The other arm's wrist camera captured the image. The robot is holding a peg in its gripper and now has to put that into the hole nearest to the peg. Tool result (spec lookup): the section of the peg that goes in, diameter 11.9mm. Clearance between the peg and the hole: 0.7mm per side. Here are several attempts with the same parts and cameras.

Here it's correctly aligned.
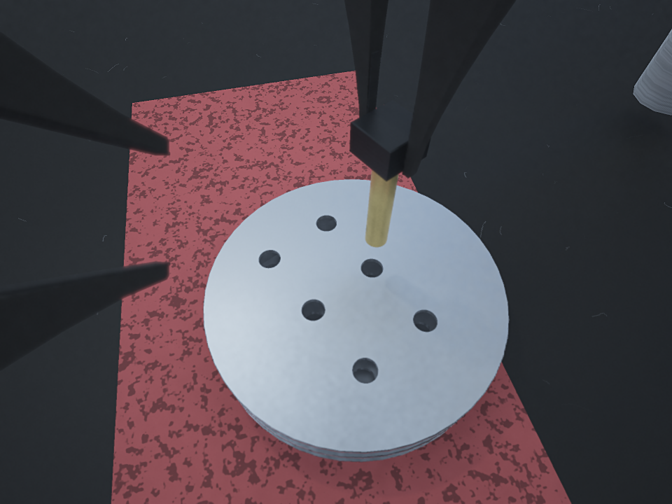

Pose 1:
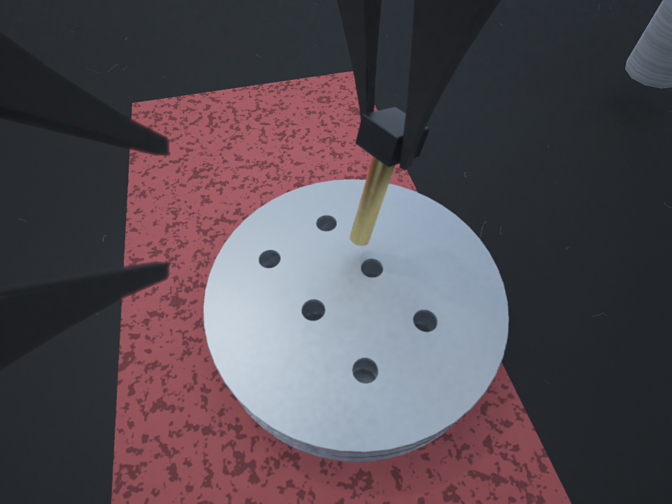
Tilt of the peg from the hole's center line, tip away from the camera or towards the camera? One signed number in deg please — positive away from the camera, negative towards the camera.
-12.7
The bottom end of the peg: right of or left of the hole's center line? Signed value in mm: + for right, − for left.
-9.4
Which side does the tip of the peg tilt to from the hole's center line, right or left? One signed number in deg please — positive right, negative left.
-9.3
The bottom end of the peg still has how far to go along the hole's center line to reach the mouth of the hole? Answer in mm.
12.6 mm

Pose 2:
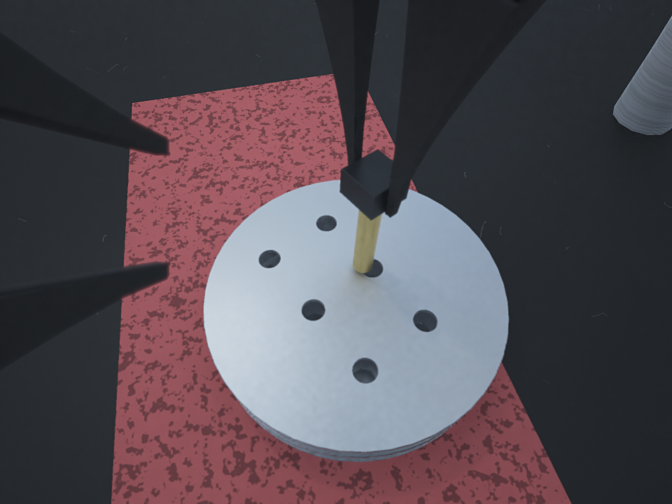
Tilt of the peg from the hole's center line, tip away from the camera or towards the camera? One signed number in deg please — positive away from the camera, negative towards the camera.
-1.5
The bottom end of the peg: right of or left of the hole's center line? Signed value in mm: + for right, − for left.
-5.8
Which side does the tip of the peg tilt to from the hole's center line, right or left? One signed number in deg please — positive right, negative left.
-1.5
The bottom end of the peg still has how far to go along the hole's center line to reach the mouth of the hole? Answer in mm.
0.3 mm

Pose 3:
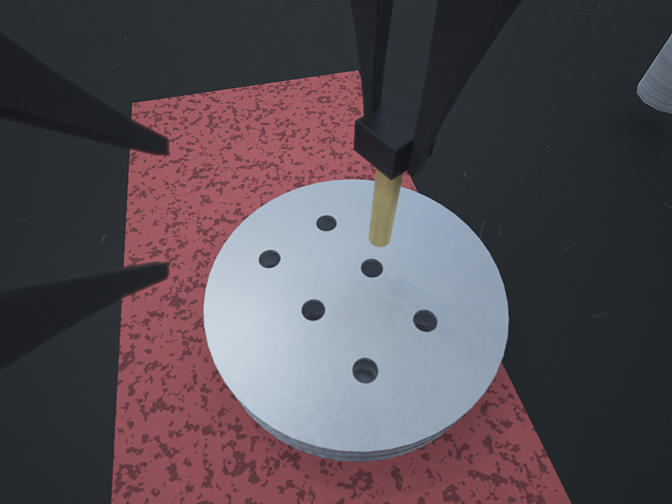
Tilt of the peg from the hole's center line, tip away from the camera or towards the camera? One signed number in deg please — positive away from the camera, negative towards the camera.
0.0
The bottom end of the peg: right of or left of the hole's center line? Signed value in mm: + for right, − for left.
+1.8
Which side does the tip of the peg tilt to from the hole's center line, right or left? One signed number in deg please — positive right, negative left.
0.0
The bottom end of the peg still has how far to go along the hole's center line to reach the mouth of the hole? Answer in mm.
29.7 mm

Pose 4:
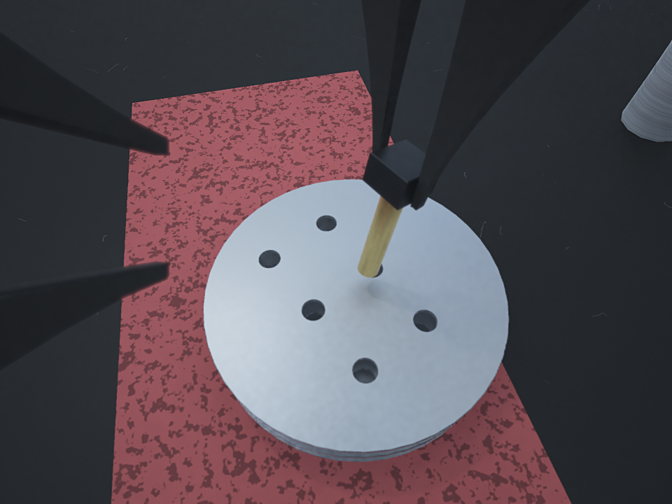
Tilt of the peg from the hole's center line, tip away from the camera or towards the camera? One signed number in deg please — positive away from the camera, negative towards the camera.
-8.5
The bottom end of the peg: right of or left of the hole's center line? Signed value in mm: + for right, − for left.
-2.5
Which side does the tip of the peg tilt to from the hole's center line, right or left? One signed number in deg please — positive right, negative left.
-8.2
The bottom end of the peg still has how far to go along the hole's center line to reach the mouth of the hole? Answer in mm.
11.8 mm

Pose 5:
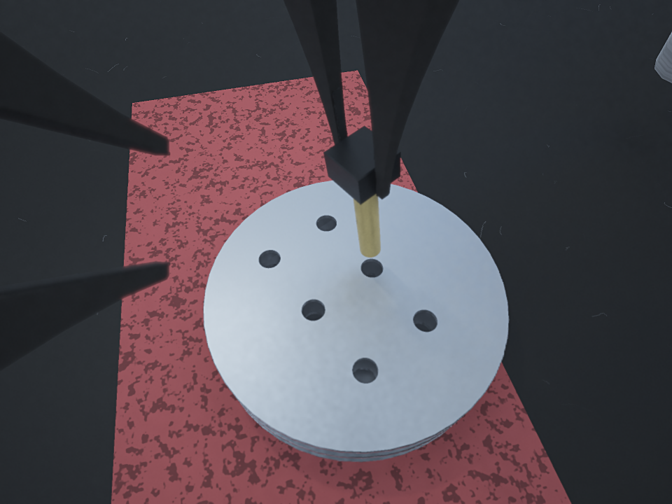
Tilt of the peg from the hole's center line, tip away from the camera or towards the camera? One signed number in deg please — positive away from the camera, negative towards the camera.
+3.1
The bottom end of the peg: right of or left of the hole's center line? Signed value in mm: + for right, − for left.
-2.2
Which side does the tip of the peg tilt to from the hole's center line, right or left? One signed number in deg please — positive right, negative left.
+6.6
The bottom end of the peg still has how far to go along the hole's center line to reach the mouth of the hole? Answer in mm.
15.8 mm

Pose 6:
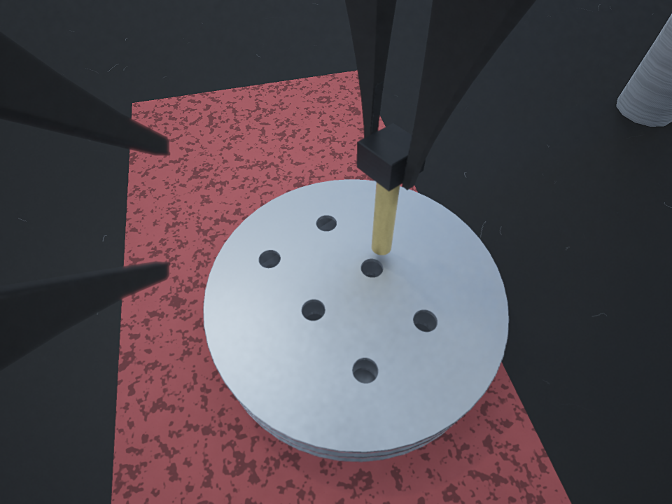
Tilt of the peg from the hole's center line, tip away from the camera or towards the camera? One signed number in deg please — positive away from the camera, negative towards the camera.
-4.2
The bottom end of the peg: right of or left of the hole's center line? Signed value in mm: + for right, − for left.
+3.7
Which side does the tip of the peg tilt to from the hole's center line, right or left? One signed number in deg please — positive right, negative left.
+1.9
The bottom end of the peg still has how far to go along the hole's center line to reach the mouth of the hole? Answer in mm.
6.5 mm

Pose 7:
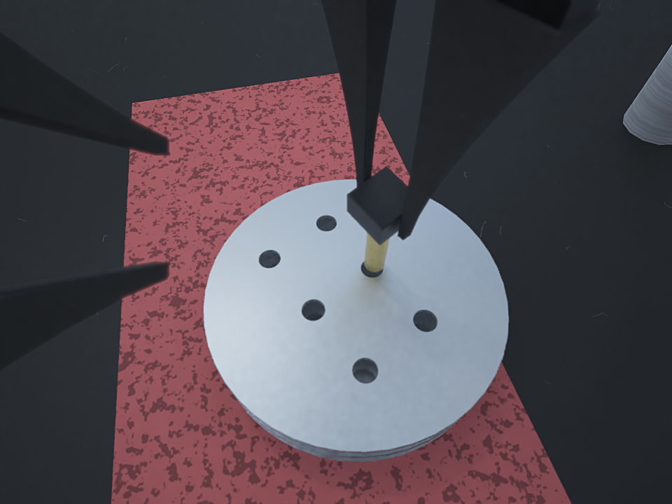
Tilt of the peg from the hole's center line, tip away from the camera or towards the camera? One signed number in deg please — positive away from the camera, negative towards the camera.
+10.8
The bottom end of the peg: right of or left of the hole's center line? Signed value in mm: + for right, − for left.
+1.0
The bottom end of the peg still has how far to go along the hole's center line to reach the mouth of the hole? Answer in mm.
2.3 mm
